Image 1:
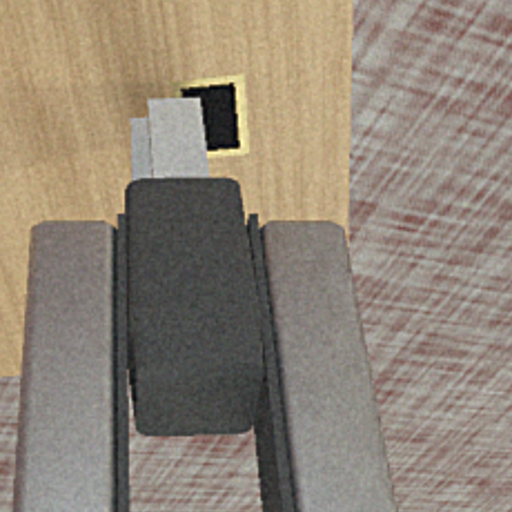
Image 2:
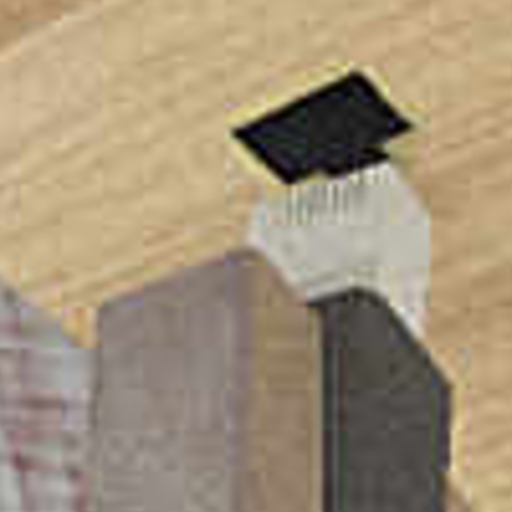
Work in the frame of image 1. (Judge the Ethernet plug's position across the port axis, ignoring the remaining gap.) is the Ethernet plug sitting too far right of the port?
no

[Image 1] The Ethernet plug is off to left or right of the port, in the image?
Left

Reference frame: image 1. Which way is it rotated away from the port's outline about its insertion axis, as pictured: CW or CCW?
CW

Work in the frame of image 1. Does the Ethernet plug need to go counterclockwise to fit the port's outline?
Yes

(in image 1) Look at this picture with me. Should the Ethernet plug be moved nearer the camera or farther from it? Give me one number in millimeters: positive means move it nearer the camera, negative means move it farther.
-1.6 mm

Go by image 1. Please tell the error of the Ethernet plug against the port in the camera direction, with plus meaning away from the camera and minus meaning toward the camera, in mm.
-1.6 mm

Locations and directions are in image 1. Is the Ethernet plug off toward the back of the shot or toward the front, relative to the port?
Toward the front

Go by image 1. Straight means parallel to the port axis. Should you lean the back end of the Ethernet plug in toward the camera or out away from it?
toward
